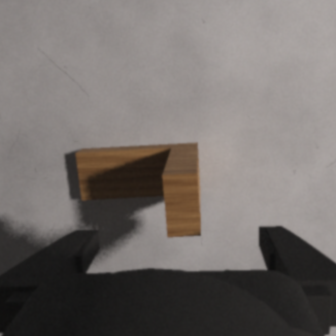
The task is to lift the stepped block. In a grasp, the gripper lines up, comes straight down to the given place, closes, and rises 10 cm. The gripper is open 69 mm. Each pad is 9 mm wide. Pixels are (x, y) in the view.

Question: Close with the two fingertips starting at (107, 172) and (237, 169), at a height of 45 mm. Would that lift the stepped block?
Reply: Yes
